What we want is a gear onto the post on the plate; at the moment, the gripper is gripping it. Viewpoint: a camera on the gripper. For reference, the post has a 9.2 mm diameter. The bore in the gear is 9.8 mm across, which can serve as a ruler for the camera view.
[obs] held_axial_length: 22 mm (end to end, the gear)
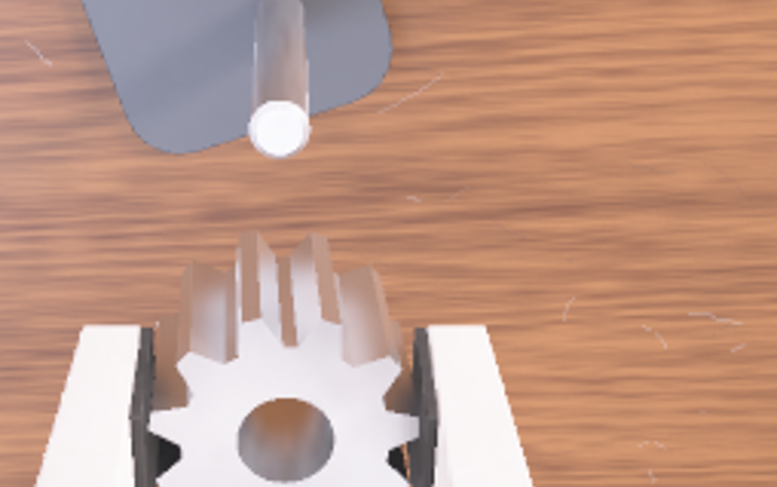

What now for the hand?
Swing the gear's tail end 2 degrees to the left, pivoting on its leading end. Move the gear 1.5 mm toward the viewer. Then guide it straight on.
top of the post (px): [279, 132]
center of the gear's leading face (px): [278, 342]
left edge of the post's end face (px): [256, 132]
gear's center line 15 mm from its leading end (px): [283, 406]
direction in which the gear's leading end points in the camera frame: [-0.04, -0.49, 0.87]
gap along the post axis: 68.4 mm
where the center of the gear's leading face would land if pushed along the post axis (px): [279, 141]
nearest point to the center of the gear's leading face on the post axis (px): [278, 329]
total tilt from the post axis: 2 degrees
